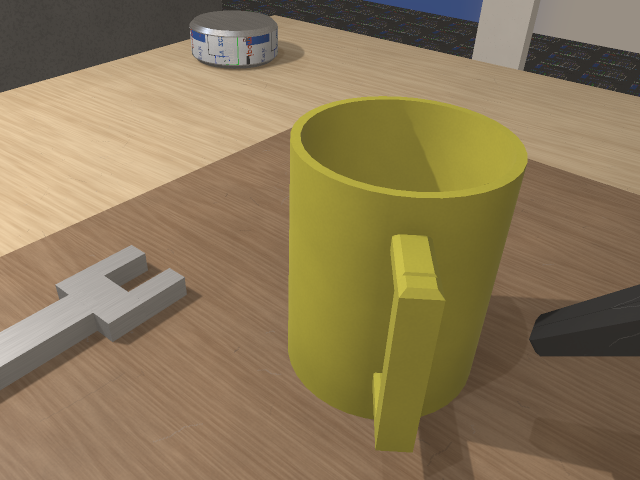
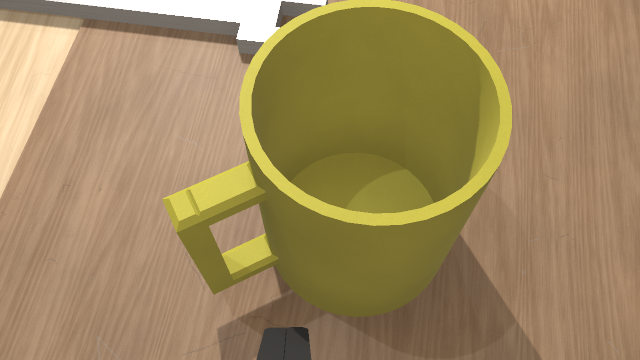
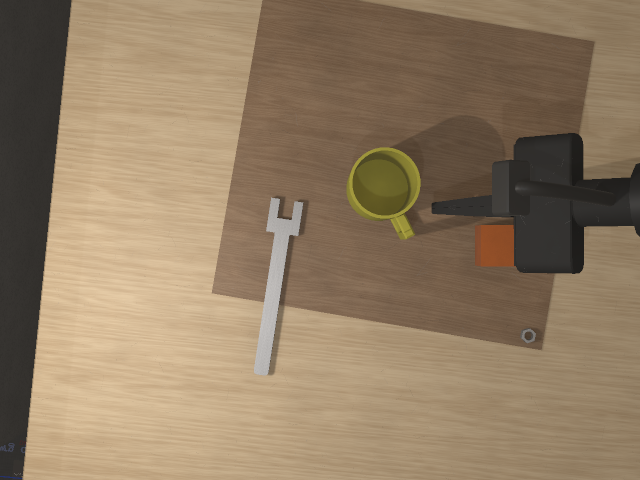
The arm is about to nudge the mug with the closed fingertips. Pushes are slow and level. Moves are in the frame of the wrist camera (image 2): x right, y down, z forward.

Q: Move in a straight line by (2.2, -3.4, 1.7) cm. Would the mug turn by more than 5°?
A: Yes.
